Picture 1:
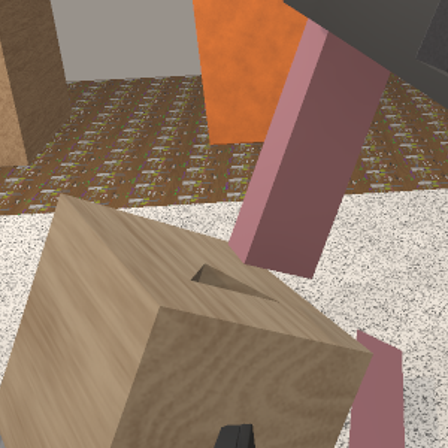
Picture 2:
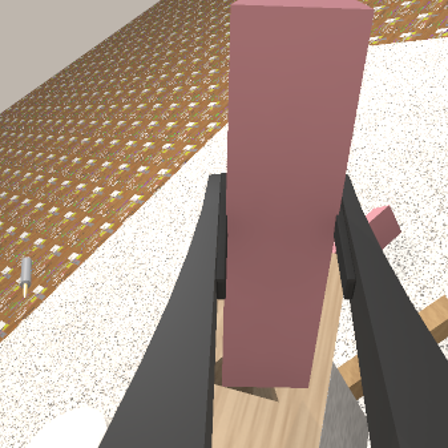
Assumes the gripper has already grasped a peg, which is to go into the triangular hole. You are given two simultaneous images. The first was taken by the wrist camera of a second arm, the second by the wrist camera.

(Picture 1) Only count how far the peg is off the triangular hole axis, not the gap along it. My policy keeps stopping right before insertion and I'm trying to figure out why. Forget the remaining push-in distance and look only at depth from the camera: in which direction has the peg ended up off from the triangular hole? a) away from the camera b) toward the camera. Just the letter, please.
a
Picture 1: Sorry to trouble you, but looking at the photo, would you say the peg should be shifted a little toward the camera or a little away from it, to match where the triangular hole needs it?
toward
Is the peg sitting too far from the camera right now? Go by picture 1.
Yes
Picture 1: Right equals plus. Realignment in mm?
-6.0 mm
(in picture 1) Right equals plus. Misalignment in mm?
6.0 mm
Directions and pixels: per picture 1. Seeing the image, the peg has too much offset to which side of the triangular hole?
The right
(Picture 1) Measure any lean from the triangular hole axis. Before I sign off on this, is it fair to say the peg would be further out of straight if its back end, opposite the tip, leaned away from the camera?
Yes
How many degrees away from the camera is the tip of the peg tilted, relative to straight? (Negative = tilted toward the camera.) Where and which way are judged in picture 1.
-2°
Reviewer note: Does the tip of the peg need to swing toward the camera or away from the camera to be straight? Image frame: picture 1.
The tip needs to swing 2° away from the camera.
